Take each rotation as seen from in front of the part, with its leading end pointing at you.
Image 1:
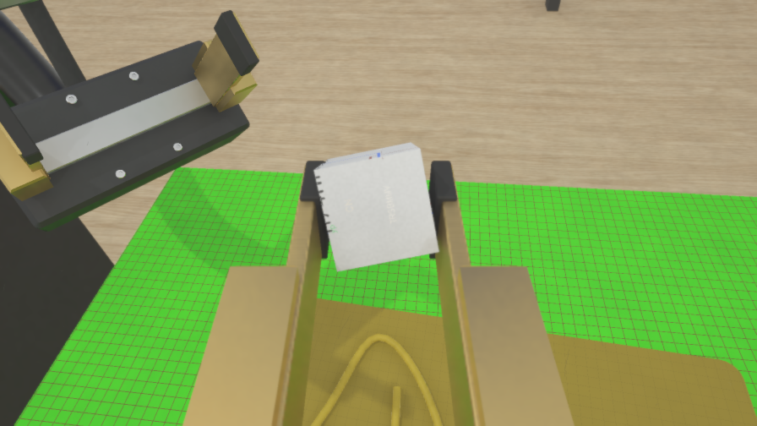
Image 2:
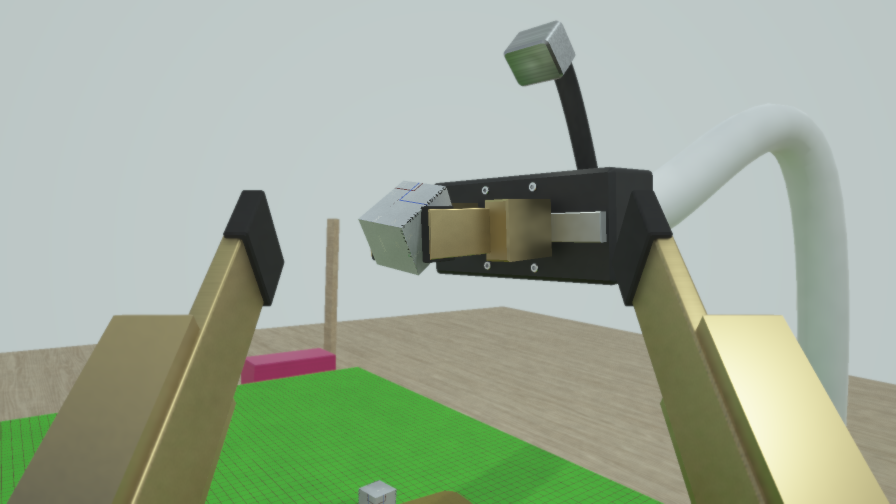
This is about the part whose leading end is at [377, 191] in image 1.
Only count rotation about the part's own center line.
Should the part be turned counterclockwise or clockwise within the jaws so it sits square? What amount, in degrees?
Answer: counterclockwise, 11.4 degrees
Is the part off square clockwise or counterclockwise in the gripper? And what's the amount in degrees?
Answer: clockwise, 11.4 degrees
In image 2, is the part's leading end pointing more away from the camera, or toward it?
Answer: toward
